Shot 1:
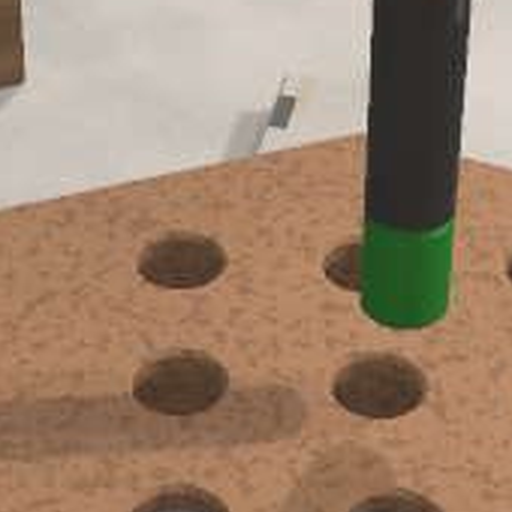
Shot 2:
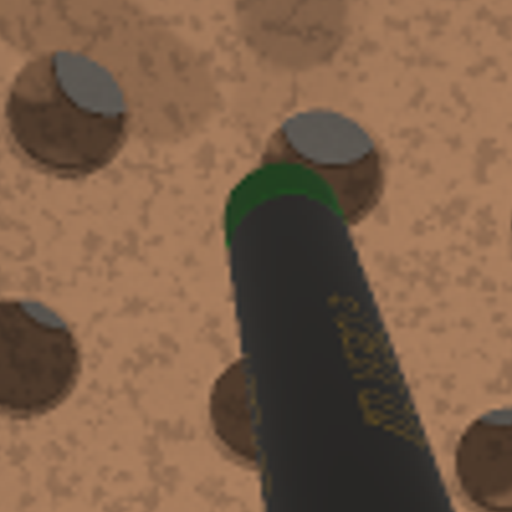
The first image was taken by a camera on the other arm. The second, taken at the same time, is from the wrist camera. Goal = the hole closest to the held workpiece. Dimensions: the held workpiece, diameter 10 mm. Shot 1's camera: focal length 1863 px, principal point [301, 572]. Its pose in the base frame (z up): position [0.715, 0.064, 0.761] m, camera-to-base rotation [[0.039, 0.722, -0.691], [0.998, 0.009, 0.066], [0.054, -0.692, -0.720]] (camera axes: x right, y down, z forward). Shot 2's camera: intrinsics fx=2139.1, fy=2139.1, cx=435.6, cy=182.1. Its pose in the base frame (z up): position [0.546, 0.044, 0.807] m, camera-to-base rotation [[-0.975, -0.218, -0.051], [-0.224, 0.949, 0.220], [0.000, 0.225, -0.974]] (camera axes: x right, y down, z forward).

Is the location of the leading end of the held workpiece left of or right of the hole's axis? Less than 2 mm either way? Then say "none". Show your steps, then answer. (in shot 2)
Leading end at [281, 216], hole at [319, 169]
Gap along the axis ≈ 12.8 mm
Pushed straight in, it lands at [291, 183]
Its miss has a component of 28.4 px left
Scale that way ≈ 10.98 px/mm
Offset = 28.4 / 10.98 = 2.6 mm
Answer: left

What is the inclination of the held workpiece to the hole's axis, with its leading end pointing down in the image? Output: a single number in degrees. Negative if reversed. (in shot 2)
0

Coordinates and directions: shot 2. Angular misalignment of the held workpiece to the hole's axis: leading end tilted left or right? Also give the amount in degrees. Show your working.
Leading end at [281, 216]
50 mm back along its center line: [329, 405]
If it were straight, that would be at [225, 409]
The difference has a component of 104.1 px right
At about 15.97 px/mm, that's 104.1 / 15.97 = 6.5 mm
Its rear end leans asin(6.5 / 50) = 7° that way, so its leading end points left
Answer: left, 7°

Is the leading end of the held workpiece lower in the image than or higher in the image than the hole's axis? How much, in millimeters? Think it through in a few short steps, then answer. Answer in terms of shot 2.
Leading end at [281, 216], hole at [319, 169]
Gap along the axis ≈ 12.8 mm
Pushed straight in, it lands at [291, 183]
Its miss has a component of 13.4 px down in the image
Scale that way ≈ 10.71 px/mm
Offset = 13.4 / 10.71 = 1.3 mm
Answer: lower, 1.3 mm
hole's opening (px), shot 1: [377, 384]
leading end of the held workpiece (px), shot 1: [403, 311]
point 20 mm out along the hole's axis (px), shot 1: [392, 246]
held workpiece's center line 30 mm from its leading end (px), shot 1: [418, 59]
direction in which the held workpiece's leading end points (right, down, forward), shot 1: [-0.02, 0.78, 0.63]
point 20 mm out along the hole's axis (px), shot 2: [306, 223]
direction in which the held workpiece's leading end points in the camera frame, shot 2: [-0.13, -0.22, 0.97]
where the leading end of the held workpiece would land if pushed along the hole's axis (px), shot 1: [393, 397]
